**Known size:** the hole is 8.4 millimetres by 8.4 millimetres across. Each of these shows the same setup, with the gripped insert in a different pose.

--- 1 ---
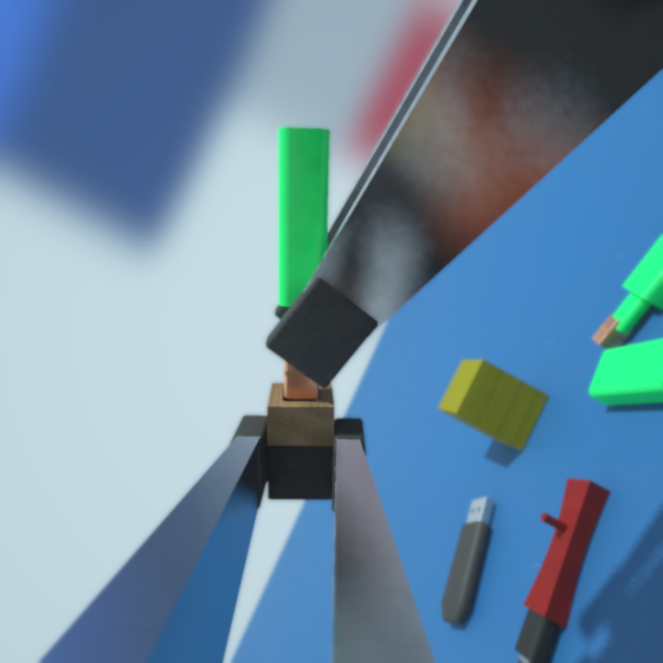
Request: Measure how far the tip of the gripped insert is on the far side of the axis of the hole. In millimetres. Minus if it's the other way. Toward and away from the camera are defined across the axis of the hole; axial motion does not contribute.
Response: 0
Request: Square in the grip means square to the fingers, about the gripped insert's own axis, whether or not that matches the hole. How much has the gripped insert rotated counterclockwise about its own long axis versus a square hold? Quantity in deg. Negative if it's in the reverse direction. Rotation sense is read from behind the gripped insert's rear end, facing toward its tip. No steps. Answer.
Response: 0
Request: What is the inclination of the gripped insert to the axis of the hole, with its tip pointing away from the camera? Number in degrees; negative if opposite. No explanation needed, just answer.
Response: 0
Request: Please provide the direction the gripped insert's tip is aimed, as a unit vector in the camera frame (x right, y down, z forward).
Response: [-0.02, 0.97, 0.25]

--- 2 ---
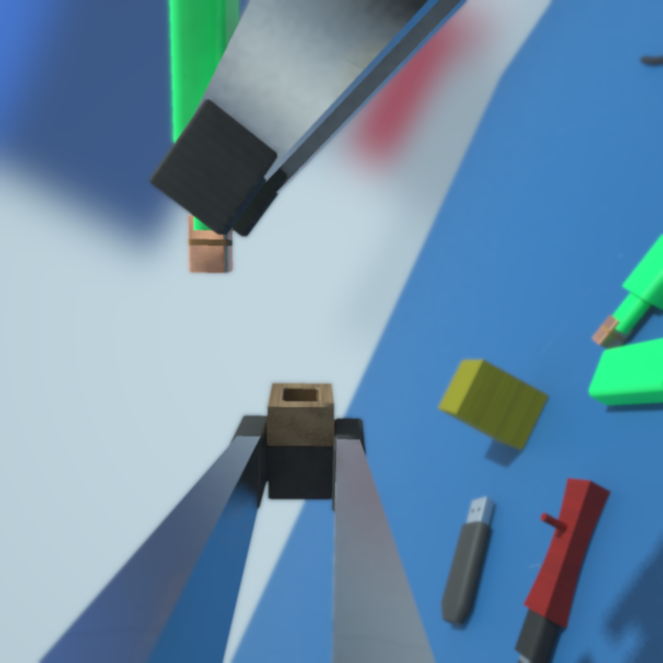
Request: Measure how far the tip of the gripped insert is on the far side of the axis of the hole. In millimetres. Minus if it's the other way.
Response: -4
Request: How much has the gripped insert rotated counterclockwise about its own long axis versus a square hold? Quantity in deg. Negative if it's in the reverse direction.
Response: 0
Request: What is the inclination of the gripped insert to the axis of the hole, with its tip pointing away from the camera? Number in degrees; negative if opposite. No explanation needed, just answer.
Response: -6
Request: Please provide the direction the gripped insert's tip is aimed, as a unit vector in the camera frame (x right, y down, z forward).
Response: [-0.02, 0.99, 0.16]

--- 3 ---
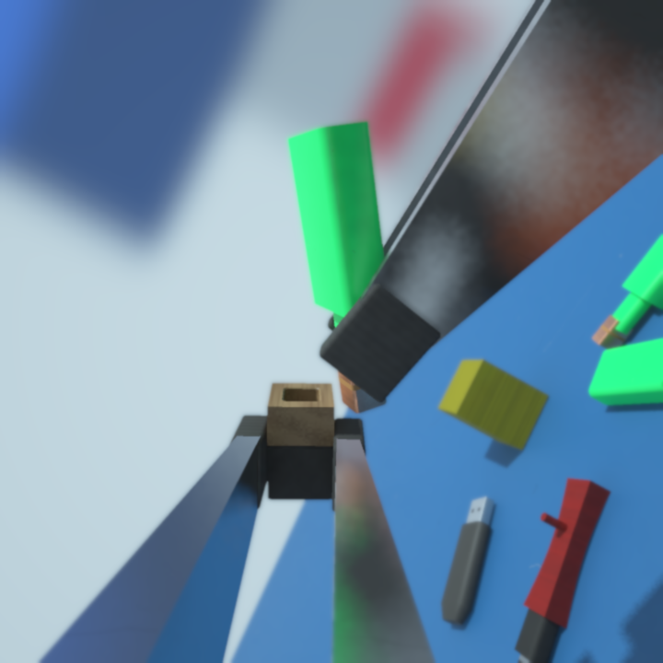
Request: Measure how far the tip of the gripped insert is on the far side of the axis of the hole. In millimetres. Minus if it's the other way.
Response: -6
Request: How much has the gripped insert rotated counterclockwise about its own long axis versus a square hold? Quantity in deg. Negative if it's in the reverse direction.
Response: 27
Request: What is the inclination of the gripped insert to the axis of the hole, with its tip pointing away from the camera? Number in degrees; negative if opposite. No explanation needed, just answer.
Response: 3
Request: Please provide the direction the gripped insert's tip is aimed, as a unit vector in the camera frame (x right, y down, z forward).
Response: [0.15, 0.95, 0.29]

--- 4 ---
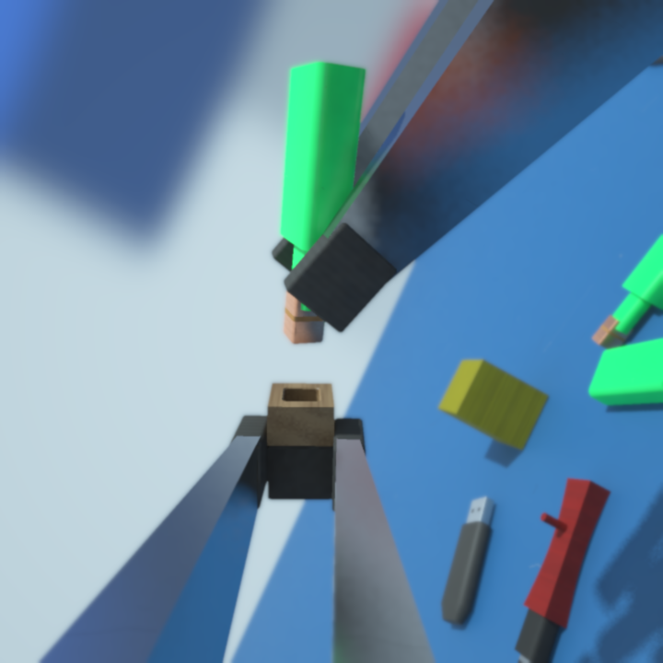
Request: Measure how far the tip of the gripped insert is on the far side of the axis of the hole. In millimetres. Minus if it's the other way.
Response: 4
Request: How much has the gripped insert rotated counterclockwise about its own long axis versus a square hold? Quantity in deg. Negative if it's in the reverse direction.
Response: 10
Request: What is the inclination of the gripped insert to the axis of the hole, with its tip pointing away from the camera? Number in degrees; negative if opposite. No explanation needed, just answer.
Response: 6
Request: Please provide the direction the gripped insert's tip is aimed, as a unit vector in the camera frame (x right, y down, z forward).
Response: [-0.10, 0.93, 0.34]

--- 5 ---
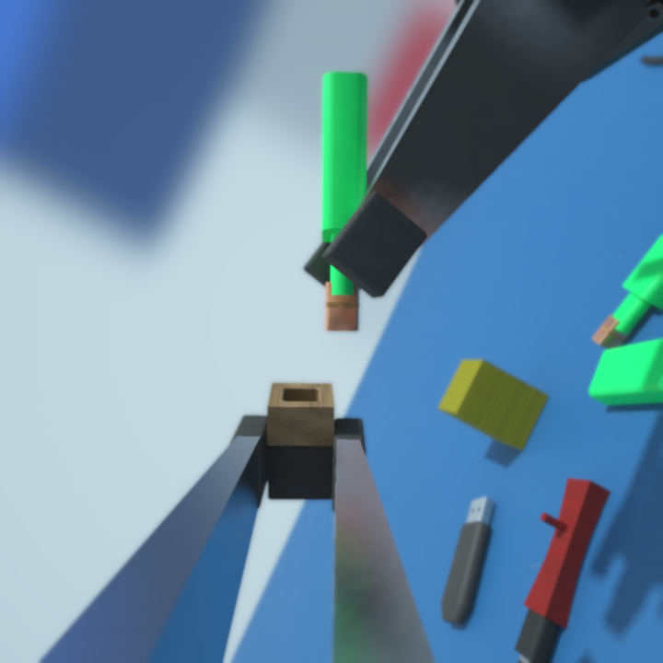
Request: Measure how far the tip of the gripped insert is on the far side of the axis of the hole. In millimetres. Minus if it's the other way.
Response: 7
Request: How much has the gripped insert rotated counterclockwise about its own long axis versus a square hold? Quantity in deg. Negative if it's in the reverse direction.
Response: -11
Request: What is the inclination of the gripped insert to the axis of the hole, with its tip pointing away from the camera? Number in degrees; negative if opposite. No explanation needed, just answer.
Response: -14
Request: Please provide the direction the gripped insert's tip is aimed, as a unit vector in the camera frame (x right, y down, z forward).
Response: [-0.01, 1.00, 0.01]

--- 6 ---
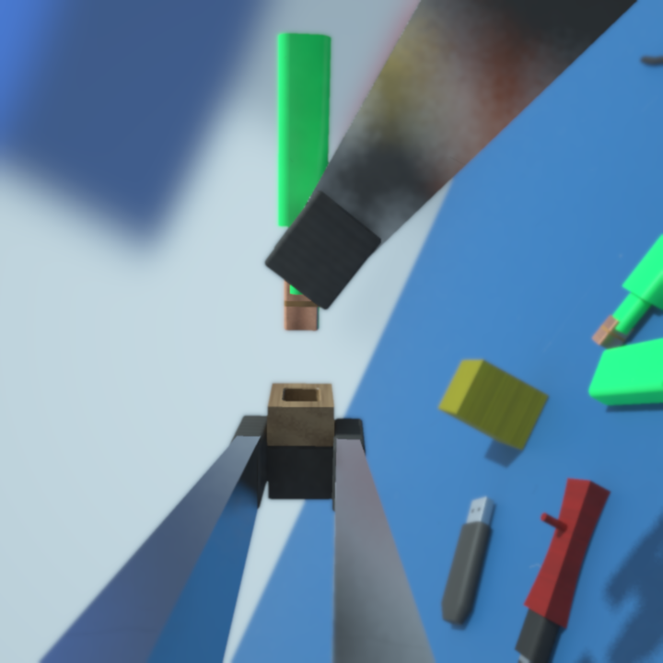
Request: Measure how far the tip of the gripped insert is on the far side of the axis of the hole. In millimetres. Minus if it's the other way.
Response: 0
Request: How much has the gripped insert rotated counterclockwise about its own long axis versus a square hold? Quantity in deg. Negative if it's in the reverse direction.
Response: 0
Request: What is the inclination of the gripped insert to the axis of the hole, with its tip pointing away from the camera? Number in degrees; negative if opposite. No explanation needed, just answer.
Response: 0
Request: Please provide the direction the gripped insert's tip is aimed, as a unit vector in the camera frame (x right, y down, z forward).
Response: [-0.03, 0.97, 0.25]
